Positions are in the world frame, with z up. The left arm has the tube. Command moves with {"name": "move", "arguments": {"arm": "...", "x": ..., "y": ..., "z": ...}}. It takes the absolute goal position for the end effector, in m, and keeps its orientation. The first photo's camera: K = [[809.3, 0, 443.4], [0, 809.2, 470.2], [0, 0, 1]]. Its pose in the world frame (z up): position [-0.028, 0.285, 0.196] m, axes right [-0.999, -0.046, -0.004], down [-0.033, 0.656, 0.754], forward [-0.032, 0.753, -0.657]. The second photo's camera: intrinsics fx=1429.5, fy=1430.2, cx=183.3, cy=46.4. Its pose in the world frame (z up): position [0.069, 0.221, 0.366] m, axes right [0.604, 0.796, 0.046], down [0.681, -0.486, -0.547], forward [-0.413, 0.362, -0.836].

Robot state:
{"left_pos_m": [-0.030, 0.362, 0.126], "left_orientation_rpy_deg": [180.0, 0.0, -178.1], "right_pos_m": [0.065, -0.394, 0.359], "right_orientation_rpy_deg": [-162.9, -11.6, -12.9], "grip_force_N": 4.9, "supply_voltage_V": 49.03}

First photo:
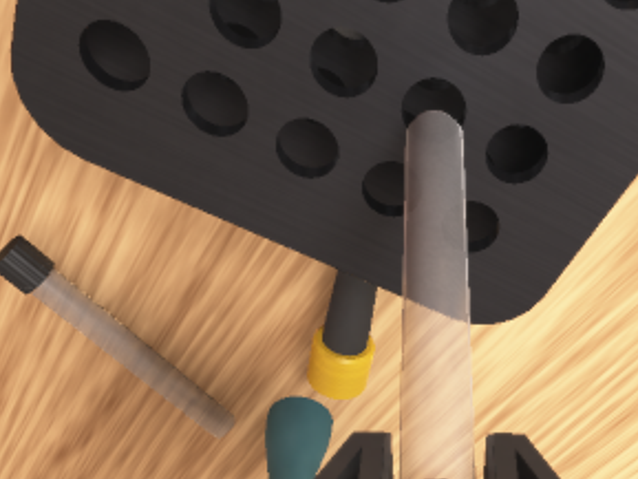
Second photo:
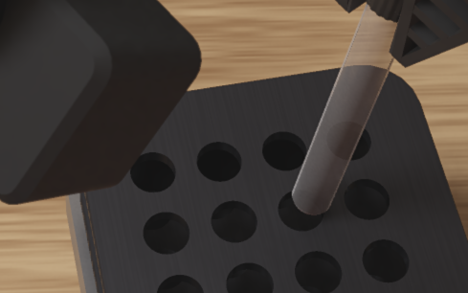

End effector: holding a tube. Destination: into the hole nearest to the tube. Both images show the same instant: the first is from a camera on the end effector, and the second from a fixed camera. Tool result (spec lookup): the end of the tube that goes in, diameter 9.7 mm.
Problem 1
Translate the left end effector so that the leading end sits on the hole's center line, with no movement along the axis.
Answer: {"name": "move", "arguments": {"arm": "left", "x": -0.030, "y": 0.359, "z": 0.126}}
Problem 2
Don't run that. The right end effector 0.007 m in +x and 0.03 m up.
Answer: {"name": "move", "arguments": {"arm": "right", "x": 0.072, "y": -0.394, "z": 0.389}}
